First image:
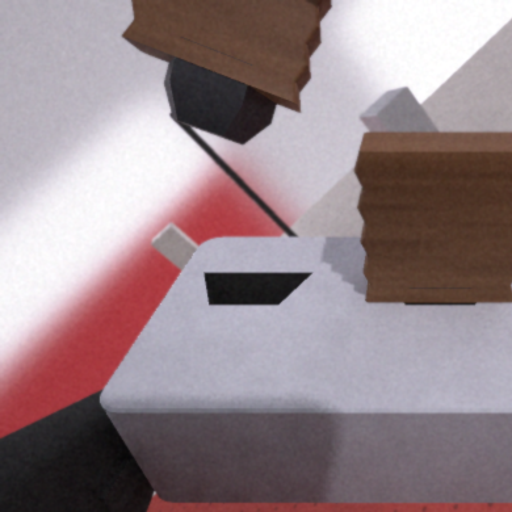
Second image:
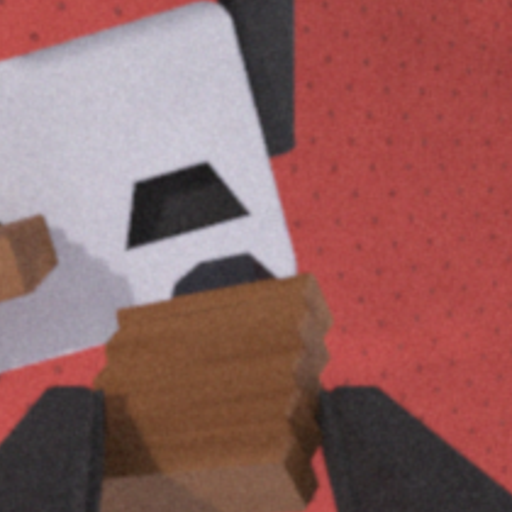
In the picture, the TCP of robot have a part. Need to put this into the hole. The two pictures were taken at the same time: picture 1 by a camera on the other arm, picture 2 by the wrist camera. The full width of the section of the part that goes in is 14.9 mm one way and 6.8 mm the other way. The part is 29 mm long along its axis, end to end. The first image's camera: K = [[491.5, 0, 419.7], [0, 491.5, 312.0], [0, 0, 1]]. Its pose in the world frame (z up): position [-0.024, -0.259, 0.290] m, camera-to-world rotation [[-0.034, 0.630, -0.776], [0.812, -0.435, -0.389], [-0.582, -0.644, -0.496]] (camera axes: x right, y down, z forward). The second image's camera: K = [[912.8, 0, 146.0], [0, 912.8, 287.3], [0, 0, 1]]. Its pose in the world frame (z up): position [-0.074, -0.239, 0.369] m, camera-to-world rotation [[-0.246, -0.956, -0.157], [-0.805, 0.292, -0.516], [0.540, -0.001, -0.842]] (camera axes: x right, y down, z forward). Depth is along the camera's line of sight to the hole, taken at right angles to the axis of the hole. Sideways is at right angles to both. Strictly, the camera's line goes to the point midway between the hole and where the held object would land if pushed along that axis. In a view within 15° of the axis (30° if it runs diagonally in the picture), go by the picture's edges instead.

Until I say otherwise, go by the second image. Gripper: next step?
Tilt the part's rear end 10 deg right and 33 deg up in the image, pivoting on its tip. Roll it 5 deg clockwise, as seen from its rear end. Move the part 0.56 cm left and 0.58 cm up in the image. Then slide it straight in.
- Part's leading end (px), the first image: (204, 130)
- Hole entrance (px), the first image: (251, 288)
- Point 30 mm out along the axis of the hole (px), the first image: (194, 74)
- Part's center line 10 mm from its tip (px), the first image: (224, 56)
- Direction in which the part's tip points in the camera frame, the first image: [-0.33, 0.93, 0.15]
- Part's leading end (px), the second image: (231, 271)
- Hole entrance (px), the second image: (179, 202)
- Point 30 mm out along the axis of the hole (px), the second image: (180, 226)
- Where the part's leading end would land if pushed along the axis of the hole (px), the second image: (221, 246)
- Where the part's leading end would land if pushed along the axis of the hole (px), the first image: (240, 262)
